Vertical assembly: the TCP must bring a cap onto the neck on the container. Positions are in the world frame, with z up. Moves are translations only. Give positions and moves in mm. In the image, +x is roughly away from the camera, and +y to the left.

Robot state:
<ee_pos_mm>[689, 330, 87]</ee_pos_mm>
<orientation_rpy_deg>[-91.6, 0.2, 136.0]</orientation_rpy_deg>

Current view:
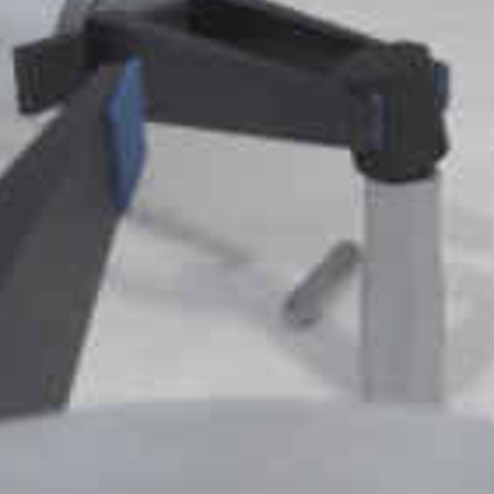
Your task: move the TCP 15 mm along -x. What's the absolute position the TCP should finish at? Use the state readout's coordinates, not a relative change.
[674, 330, 87]
